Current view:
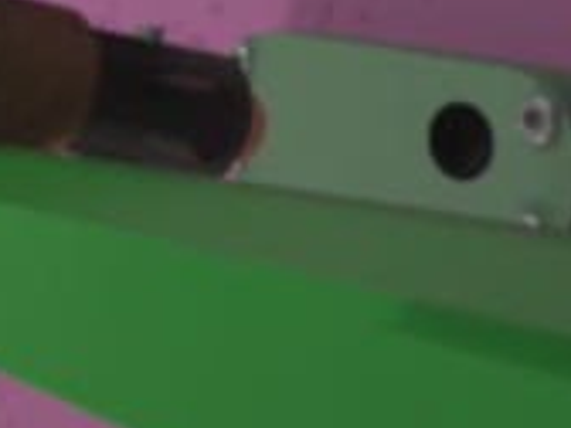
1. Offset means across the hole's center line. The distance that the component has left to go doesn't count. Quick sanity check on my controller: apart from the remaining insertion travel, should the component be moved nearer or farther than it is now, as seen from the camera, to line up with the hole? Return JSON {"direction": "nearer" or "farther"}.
{"direction": "farther"}
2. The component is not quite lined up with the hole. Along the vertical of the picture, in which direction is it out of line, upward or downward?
Upward
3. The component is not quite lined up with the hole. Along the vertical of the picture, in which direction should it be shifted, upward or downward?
Downward
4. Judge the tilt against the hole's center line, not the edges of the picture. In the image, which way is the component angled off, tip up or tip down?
Tip down
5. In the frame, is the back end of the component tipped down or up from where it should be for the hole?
up
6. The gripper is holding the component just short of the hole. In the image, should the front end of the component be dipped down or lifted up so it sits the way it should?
up
